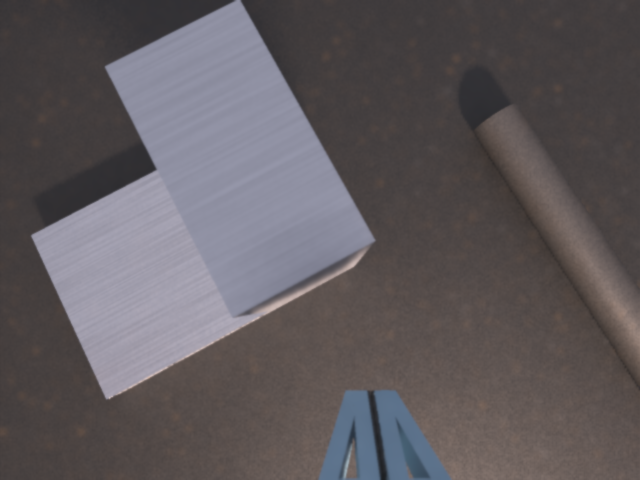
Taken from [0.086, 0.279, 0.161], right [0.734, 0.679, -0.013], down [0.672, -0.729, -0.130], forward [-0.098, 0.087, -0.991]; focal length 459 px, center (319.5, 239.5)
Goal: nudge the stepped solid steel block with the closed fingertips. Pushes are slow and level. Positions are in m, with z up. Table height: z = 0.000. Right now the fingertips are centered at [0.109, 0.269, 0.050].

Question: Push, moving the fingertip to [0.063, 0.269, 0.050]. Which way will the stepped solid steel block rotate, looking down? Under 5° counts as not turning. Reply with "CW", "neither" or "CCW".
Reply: CW

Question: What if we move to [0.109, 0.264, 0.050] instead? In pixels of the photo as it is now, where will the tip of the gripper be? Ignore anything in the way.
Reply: [354, 416]

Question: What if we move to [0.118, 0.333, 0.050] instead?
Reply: [575, 222]

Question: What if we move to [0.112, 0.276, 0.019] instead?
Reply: [383, 366]

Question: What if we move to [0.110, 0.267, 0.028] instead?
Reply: [359, 391]
